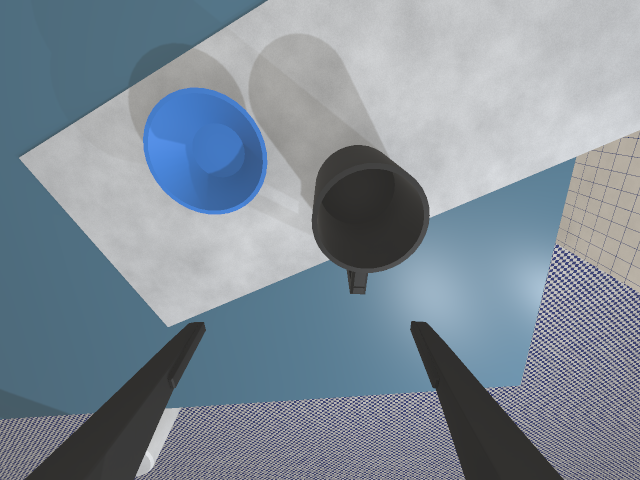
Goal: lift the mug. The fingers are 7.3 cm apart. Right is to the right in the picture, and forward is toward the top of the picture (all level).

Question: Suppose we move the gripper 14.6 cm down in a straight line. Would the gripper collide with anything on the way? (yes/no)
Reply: no
